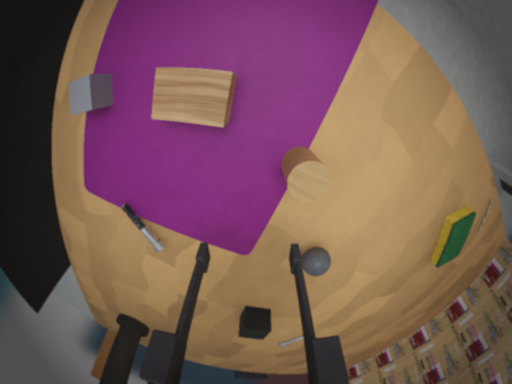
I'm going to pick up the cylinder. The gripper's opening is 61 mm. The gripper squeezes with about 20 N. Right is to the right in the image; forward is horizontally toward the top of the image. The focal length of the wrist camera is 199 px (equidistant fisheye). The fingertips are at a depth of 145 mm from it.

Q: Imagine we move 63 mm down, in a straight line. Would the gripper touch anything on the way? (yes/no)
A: yes

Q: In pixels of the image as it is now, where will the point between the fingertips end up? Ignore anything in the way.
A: [251, 207]

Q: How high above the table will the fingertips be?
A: -10 mm

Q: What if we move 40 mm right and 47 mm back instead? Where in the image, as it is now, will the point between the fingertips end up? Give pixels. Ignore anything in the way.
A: [293, 286]

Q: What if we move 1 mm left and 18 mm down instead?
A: [248, 236]

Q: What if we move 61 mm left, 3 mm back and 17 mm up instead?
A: [168, 265]

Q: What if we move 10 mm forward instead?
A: [248, 242]

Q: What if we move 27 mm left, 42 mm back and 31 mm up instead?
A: [214, 311]
